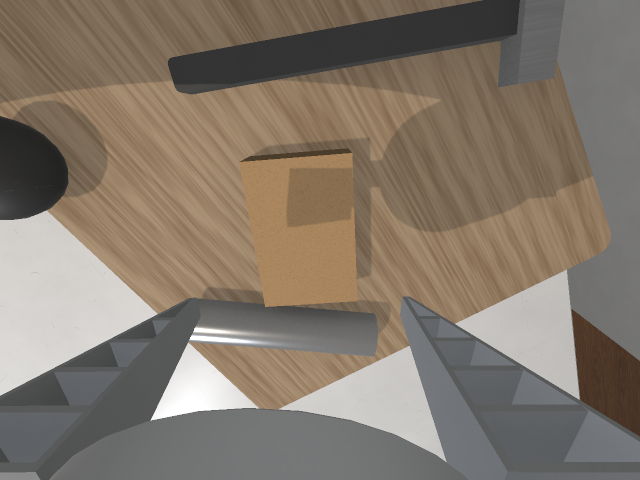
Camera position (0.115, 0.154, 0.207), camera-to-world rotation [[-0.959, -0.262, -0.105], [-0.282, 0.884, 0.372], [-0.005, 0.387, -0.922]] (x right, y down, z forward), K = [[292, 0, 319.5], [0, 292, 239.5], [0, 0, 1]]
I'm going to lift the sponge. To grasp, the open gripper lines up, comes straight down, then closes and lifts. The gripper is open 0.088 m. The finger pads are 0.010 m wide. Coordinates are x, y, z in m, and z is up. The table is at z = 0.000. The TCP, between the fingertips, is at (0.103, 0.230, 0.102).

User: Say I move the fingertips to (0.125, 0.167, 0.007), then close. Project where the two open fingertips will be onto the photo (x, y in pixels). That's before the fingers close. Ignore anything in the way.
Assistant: (234, 133) and (370, 132)

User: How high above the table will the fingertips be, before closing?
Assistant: 0.007 m

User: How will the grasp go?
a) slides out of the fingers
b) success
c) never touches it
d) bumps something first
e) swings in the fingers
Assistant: c

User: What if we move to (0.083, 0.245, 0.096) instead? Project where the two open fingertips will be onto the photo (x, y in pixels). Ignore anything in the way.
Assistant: (241, 336) and (424, 335)

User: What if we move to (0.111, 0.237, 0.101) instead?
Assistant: (180, 313) and (378, 312)
